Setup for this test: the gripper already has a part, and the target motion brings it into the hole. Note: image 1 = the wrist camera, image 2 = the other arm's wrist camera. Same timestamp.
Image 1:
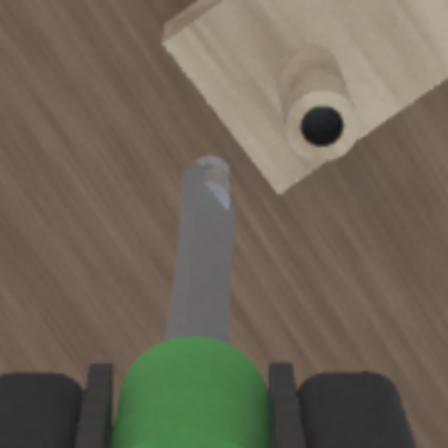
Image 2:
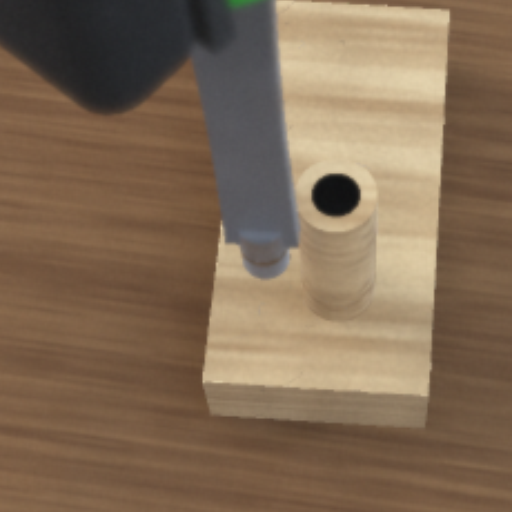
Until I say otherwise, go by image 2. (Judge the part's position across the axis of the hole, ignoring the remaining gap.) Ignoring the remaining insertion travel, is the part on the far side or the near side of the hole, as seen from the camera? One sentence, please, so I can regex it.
It is on the near side.
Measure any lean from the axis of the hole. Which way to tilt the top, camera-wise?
Away from the camera.
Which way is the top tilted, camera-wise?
Toward the camera.
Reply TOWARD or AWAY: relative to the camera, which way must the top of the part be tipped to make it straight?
AWAY
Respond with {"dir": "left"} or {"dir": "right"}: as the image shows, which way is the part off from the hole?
{"dir": "left"}
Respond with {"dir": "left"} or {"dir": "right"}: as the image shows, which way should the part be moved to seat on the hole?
{"dir": "right"}
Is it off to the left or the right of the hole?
left
